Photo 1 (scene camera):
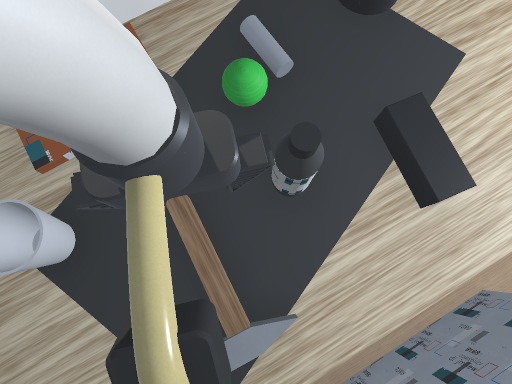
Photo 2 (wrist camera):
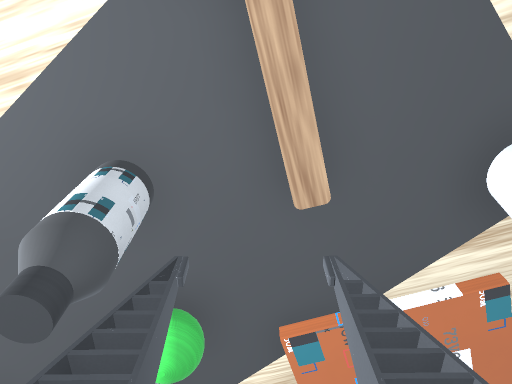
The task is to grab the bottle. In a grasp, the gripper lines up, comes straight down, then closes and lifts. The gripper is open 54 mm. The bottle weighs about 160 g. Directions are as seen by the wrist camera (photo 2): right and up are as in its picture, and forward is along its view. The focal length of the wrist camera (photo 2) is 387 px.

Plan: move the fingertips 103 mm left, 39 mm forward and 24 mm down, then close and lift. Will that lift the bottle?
Yes.

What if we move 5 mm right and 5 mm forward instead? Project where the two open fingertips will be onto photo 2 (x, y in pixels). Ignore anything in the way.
(202, 259) and (332, 258)

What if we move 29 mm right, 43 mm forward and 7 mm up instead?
(259, 233) and (364, 232)

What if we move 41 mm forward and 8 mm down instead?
(203, 262) and (308, 262)

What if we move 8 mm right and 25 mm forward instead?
(216, 251) and (331, 250)

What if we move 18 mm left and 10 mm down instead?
(144, 285) and (278, 284)

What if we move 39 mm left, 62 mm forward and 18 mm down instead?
(139, 273) and (235, 272)

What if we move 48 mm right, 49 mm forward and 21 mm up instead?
(295, 205) and (397, 204)

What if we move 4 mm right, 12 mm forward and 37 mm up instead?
(202, 170) and (327, 169)
